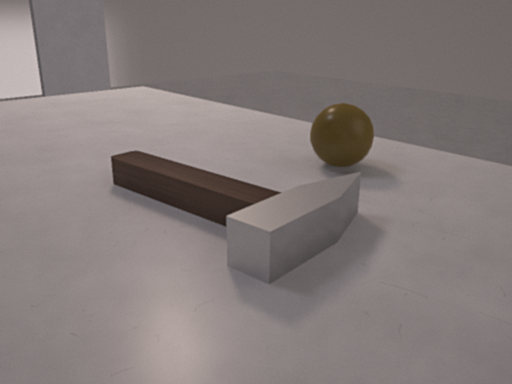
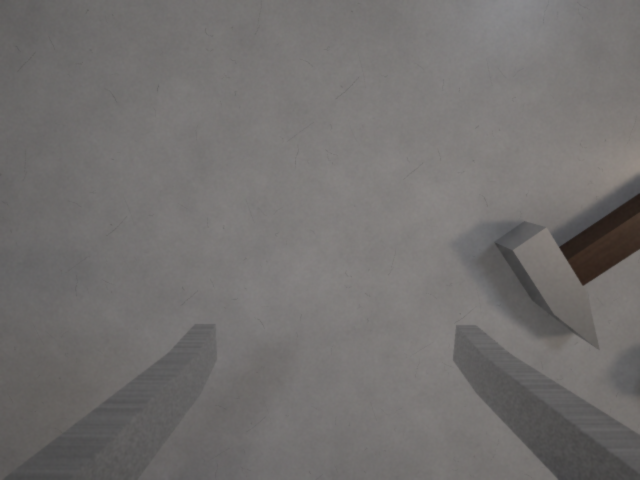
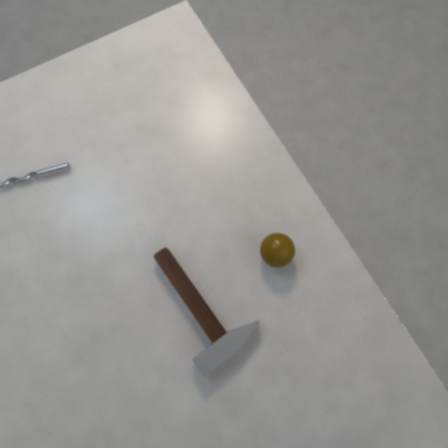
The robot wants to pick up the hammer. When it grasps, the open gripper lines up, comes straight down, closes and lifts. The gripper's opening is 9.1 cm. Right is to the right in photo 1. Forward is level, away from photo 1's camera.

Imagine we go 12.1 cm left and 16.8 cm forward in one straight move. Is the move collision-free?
Yes.
